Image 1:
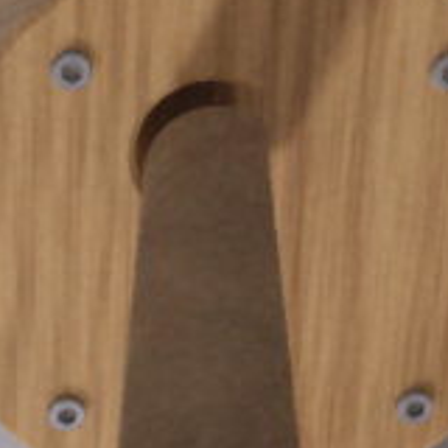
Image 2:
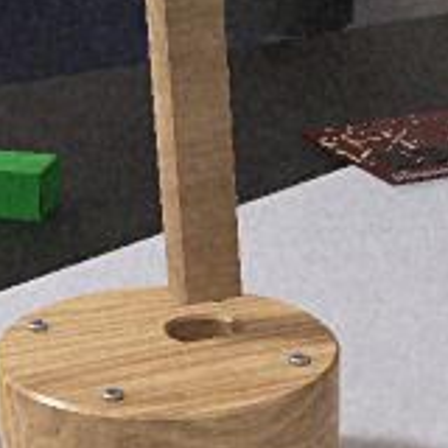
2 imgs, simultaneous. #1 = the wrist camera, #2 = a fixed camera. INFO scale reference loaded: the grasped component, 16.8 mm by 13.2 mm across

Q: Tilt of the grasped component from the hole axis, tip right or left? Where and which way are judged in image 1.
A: Right
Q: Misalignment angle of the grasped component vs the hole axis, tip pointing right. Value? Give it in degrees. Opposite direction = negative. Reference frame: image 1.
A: 7
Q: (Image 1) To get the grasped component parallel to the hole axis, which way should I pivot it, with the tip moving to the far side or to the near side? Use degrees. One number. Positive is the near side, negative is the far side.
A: 2
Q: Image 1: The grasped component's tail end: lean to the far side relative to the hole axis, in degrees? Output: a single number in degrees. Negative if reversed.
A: -2
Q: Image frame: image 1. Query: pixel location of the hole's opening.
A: [209, 152]
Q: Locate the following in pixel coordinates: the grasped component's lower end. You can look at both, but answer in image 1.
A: [218, 176]
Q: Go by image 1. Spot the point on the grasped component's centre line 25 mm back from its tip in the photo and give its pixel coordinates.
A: [220, 274]
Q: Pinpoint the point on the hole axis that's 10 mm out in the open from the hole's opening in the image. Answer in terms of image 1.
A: [220, 185]
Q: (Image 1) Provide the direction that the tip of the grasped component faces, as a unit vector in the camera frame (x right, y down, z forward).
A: [0.03, -0.36, 0.93]
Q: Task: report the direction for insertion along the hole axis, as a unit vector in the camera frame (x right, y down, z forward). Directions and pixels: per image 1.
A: [-0.09, -0.36, 0.93]
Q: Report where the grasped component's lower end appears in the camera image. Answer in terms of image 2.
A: [205, 296]
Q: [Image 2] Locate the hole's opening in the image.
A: [205, 328]
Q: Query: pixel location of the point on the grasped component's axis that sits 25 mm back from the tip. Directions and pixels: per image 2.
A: [198, 189]
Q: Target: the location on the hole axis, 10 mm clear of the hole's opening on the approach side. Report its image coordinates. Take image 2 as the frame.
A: [204, 287]
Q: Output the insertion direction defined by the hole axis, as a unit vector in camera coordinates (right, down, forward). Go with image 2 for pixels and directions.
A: [-0.03, 0.90, 0.43]
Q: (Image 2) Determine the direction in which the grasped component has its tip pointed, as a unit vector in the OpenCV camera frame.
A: [0.03, 0.94, 0.33]
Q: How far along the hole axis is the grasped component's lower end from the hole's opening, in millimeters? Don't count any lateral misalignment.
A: 8 mm
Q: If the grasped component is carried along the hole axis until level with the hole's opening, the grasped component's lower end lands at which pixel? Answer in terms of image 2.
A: [206, 328]
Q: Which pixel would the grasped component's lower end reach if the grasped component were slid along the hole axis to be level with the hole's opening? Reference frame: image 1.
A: [209, 150]
